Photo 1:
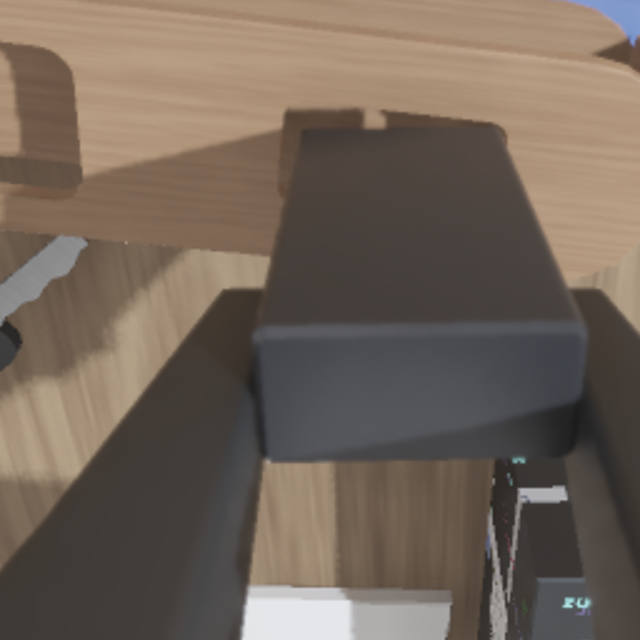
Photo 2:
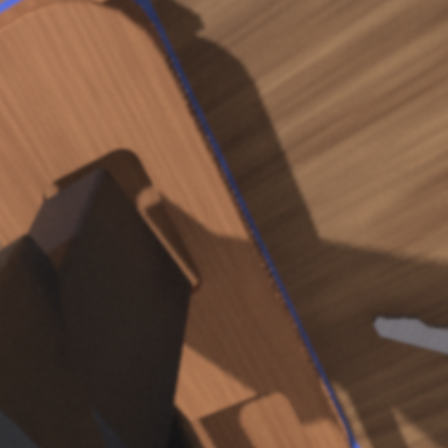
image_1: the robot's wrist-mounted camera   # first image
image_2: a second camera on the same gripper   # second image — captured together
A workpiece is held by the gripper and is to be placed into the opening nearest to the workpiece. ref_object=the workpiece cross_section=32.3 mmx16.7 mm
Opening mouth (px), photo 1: (390, 165)
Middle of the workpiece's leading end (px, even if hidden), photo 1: (399, 173)
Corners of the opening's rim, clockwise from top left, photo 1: (283, 98), (512, 124), (486, 226), (276, 204)
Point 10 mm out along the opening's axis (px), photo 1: (390, 202)
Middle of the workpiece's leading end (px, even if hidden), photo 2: (118, 244)
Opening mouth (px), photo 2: (125, 241)
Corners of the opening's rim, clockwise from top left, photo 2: (36, 190), (130, 141), (208, 287), (121, 326)
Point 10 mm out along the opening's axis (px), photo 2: (126, 263)
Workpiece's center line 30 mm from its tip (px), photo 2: (90, 336)
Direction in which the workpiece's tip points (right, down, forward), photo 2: [0.18, -0.62, 0.76]
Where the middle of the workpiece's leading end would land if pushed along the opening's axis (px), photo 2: (118, 237)
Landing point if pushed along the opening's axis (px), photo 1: (399, 162)
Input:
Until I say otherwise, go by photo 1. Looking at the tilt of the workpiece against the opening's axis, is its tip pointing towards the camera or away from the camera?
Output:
Away
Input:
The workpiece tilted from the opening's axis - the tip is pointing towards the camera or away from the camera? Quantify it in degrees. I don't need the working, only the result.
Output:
Away, 11 deg
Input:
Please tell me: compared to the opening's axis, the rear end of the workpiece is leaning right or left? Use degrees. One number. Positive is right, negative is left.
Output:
2
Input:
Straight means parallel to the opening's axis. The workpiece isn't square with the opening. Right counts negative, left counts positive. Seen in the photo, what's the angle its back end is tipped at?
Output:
-2°
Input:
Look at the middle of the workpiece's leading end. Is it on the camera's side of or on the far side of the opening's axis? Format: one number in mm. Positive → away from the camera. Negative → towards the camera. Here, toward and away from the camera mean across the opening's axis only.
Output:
-0.7
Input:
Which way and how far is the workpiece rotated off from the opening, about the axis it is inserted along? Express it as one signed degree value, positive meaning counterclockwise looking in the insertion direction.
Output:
+8°
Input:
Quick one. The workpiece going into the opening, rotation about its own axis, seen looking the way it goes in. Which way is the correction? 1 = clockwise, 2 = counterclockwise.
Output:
1
